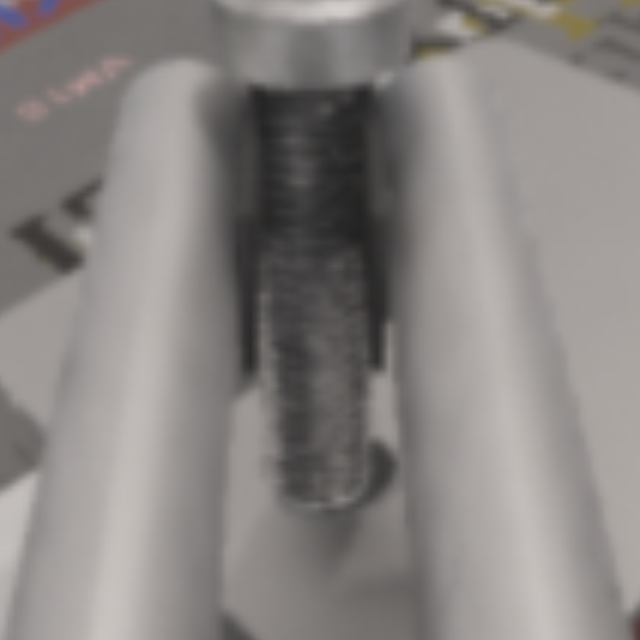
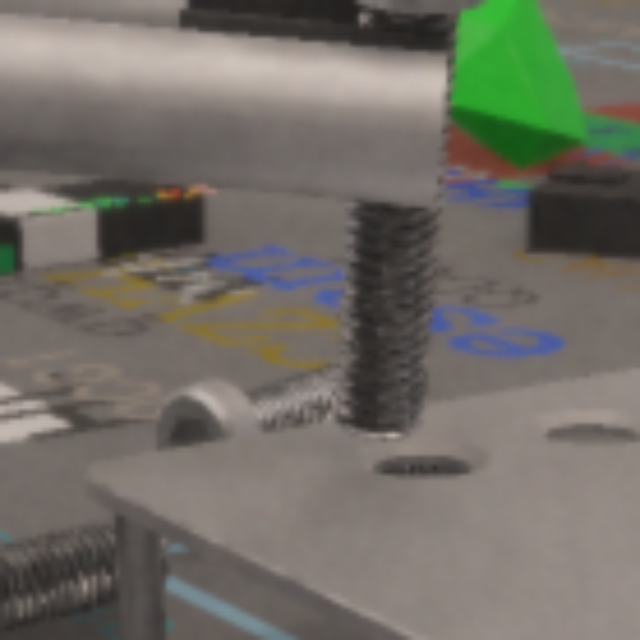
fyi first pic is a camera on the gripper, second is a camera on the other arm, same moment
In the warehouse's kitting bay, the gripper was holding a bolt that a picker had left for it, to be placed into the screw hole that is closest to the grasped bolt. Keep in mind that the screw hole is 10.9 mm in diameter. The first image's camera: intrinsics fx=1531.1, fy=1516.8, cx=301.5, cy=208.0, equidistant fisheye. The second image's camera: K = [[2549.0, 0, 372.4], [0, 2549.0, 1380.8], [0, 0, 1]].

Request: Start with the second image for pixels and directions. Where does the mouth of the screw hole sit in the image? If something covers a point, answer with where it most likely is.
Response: (423, 458)
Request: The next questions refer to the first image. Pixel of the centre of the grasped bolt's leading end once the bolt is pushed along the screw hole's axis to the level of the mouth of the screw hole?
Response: (324, 503)
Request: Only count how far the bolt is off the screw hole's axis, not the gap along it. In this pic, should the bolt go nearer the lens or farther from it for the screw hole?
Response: Farther
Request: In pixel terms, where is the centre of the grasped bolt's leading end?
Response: (316, 477)
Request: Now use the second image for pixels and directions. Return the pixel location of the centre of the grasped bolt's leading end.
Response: (377, 420)
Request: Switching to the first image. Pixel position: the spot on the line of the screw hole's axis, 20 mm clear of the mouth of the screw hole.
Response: (291, 305)
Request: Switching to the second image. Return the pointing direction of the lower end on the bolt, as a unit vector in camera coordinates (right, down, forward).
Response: [-0.07, 0.68, 0.73]
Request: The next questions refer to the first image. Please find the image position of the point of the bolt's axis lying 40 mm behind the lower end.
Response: (312, 85)
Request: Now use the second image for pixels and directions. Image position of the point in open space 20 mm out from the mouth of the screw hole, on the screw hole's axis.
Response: (426, 258)
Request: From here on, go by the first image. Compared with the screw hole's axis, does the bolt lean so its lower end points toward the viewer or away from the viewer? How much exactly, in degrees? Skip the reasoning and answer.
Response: toward, 2°
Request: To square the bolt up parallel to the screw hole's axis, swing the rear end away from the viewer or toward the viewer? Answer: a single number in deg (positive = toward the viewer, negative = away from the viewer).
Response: +2
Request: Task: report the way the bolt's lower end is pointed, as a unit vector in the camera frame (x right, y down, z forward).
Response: [0.01, 0.87, 0.50]
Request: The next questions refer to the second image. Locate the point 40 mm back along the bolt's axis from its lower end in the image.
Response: (409, 21)
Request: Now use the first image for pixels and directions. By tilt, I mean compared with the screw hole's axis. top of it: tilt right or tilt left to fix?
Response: left
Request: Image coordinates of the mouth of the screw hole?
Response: (339, 464)
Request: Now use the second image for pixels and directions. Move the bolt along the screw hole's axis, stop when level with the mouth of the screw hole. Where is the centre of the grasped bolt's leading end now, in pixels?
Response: (377, 453)
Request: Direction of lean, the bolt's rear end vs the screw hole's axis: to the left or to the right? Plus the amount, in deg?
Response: right, 4°
